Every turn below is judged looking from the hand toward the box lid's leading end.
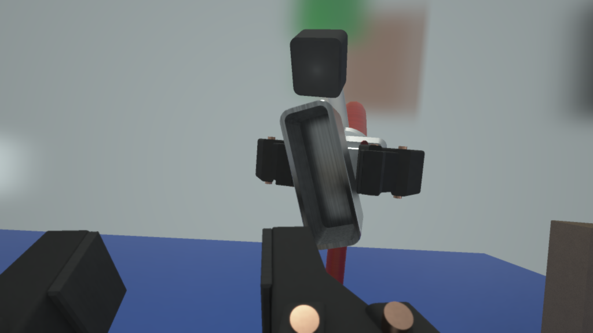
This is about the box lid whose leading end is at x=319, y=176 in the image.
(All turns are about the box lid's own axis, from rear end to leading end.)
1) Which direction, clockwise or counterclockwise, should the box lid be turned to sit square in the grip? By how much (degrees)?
Counterclockwise, 18°
